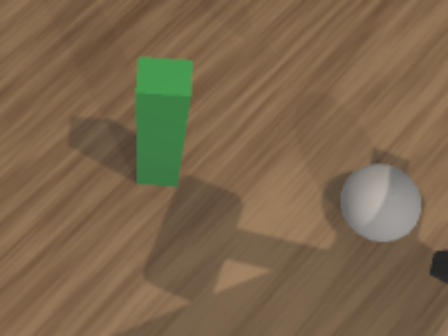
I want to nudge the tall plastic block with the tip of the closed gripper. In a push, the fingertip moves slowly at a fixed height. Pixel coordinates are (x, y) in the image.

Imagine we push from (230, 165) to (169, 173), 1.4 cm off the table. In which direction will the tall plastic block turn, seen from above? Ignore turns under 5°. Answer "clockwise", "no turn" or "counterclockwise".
clockwise
